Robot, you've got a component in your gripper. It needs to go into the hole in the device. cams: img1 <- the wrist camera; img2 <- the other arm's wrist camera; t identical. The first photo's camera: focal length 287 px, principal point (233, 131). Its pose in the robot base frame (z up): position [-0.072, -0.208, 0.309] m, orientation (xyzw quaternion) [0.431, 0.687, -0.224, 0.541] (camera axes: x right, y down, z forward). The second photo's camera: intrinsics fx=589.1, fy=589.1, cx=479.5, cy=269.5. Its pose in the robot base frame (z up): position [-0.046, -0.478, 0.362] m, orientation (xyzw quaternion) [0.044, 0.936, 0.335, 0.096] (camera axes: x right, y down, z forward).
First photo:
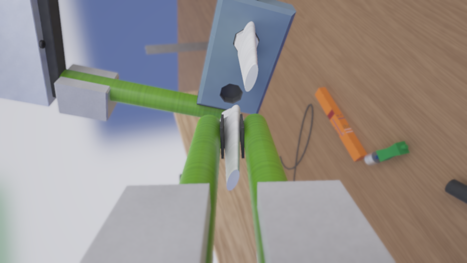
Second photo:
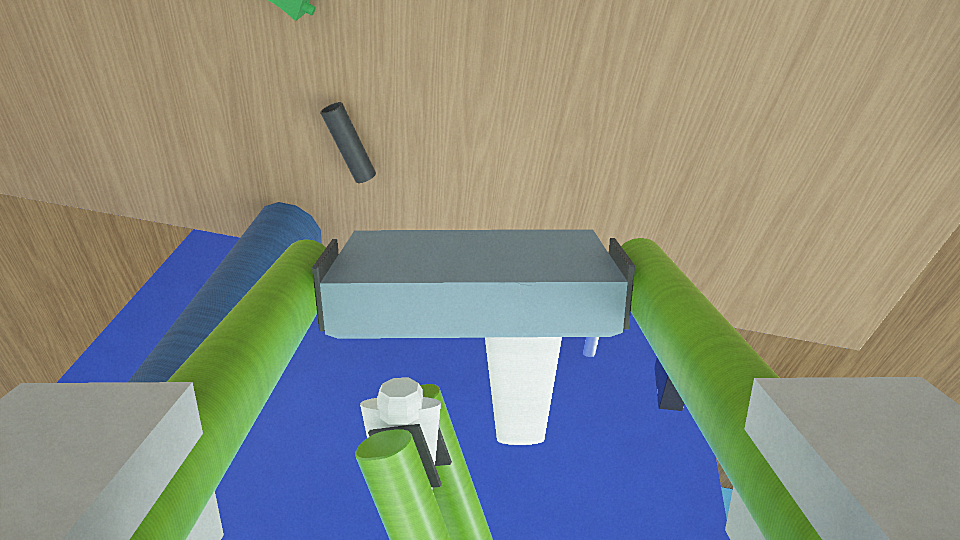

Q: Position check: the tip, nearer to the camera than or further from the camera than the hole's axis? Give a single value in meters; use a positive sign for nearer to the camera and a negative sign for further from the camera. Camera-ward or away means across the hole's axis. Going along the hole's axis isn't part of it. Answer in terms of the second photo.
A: 0.000
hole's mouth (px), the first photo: (231, 93)
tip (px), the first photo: (231, 116)
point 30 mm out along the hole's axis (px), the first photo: (231, 120)
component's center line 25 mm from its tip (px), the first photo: (232, 143)
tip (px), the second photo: (399, 387)
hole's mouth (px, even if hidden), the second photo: (394, 308)
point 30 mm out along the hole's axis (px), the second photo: (399, 399)
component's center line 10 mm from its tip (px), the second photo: (401, 415)
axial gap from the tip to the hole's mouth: 0.026 m
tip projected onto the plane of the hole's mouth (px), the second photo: (395, 308)
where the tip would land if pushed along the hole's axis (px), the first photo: (231, 93)
